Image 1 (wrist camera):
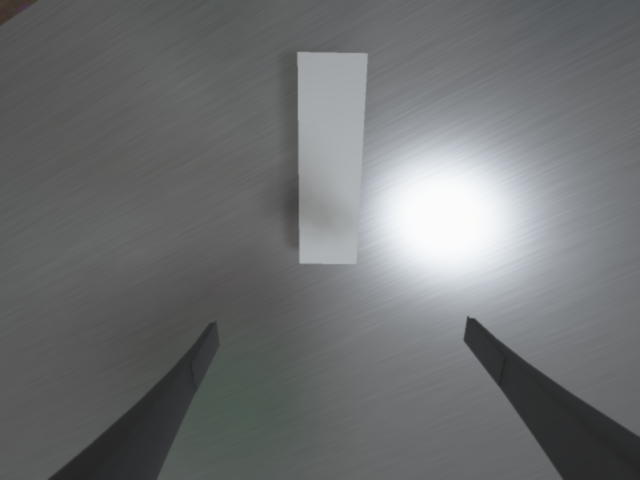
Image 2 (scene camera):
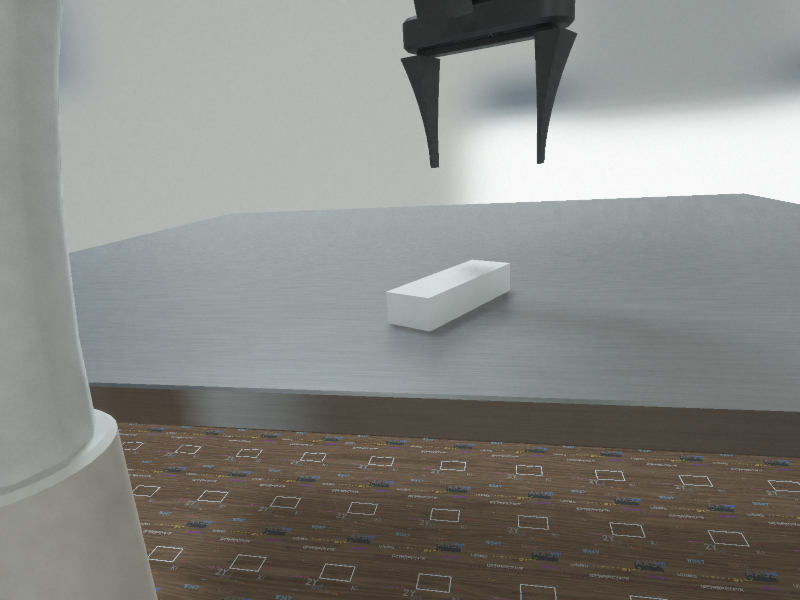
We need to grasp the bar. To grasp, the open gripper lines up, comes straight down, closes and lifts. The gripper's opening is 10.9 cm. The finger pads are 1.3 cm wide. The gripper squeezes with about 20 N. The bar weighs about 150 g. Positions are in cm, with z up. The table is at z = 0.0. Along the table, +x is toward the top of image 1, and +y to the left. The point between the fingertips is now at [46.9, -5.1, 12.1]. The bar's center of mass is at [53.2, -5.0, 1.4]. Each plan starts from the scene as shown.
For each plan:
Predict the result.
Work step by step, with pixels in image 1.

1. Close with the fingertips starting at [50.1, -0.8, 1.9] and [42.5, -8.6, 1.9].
Open fingertips: [273, 211] and [372, 302]
Their height above the table: 1.9 cm
Way in: clear.
The fingers overlap it by 0.9 cm from their tips.
They meet a corner or a slope.
That's too steep for friction to hold.
Answer: It slips out as the fingers close.

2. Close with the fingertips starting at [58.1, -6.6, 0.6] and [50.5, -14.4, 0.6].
Open fingertips: [352, 96] and [448, 203]
Their height above the table: 0.6 cm
Way in: a finger hits the bar at [349, 97].
Answer: A finger hits the bar on the way in.

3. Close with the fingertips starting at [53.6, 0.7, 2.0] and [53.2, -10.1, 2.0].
Open fingertips: [248, 162] and [402, 169]
Their height above the table: 2.0 cm
Way in: clear.
The fingers overlap it by 0.8 cm from their tips.
Width at the pads: 4.3 cm
Once gripped, the pads press on it head-on.
Weight: about 150 g
Center of mass: [329, 168], 0.2 cm horizontally from the middle of where it's gripped
The pads can hold that.
Answer: It's held firmly, and lifts cleanly.
